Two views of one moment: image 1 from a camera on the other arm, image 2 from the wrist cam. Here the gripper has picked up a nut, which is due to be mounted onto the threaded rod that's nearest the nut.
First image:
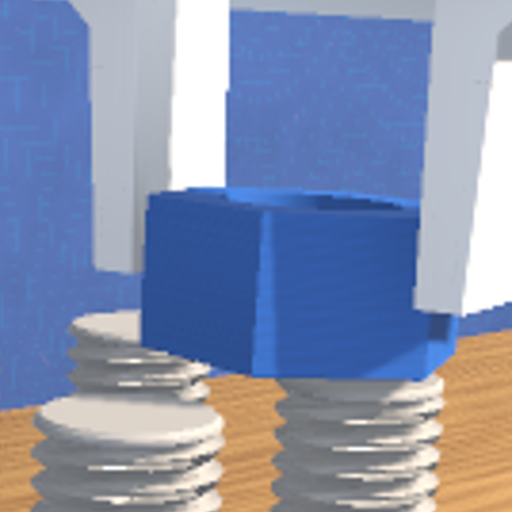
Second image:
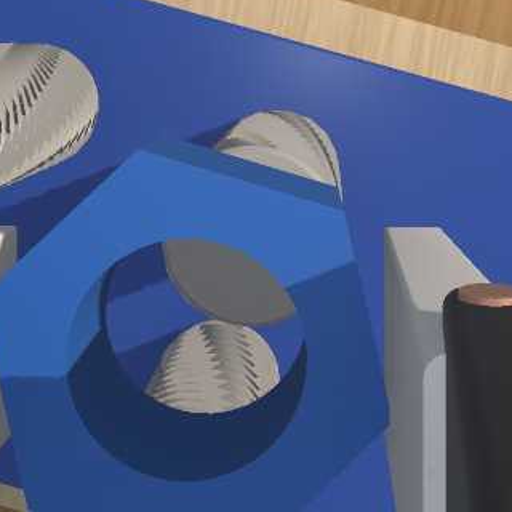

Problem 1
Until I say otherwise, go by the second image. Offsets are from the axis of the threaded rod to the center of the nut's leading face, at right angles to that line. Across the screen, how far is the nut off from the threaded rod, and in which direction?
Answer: 5 mm to the left

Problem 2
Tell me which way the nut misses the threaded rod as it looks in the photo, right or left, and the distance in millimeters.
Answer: Left, 5 millimeters

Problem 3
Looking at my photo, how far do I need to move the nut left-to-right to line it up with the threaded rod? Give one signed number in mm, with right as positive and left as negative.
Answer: +5 mm

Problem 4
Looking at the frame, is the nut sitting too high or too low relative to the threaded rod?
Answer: Too low

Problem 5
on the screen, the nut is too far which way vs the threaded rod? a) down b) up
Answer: a

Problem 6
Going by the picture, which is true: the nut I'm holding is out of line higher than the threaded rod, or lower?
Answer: lower
